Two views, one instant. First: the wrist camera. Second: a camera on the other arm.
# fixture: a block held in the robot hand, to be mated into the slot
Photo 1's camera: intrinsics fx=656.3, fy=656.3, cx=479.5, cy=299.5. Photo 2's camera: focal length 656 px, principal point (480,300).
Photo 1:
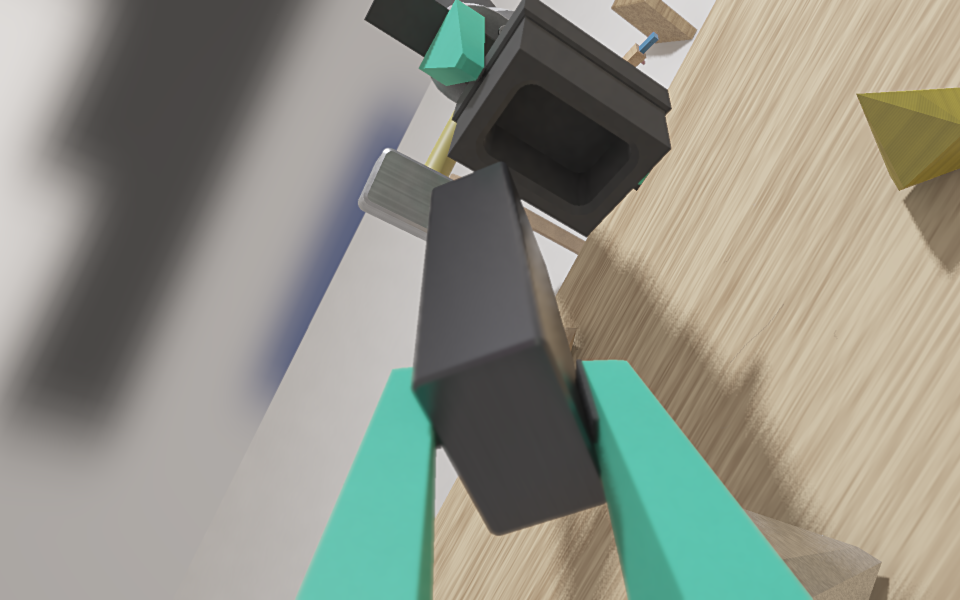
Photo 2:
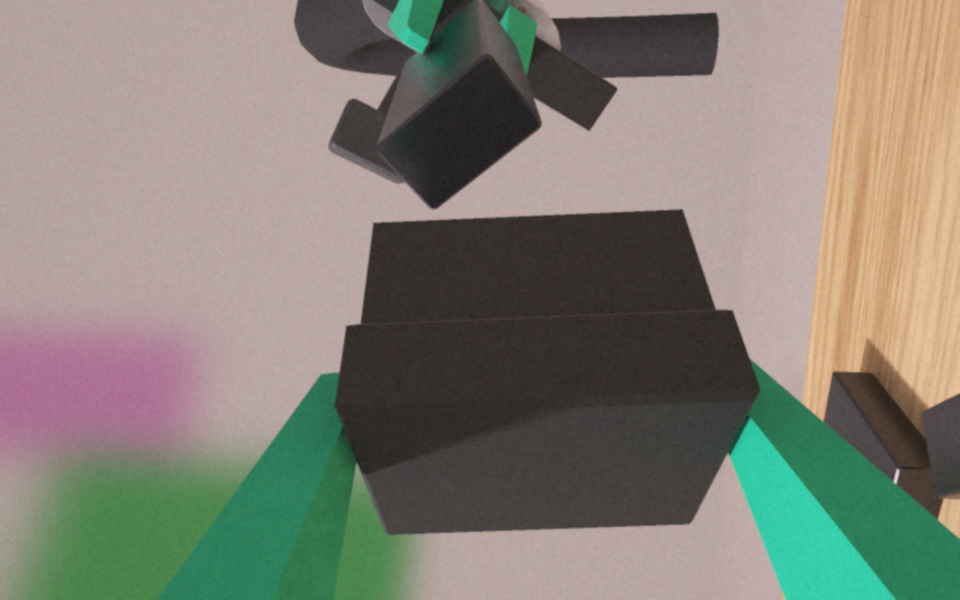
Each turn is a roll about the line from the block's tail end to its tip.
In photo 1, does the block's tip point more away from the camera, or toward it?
Away
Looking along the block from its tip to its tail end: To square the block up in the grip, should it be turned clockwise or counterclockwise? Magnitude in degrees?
21° counterclockwise
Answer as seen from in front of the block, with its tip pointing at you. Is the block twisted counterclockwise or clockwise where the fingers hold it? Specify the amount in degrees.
21° clockwise
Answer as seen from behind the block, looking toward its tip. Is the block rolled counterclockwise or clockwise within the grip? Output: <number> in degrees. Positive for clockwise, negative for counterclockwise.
-21
